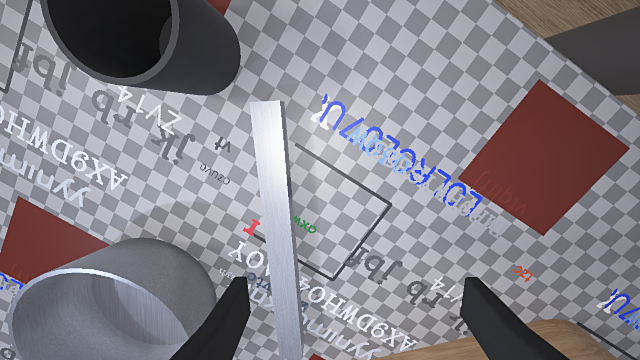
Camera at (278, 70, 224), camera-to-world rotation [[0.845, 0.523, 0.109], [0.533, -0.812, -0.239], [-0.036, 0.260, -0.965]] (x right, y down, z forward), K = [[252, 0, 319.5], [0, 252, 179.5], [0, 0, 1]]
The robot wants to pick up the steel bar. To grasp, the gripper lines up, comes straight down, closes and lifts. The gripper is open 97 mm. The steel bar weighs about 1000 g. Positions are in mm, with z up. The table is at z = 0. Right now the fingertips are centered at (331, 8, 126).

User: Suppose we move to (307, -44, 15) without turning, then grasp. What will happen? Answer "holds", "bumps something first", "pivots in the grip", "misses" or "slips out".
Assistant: holds

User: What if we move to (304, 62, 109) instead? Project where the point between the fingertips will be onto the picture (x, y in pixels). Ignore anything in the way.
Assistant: (367, 158)

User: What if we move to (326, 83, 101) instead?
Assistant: (428, 143)

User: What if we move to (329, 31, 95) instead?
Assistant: (369, 225)
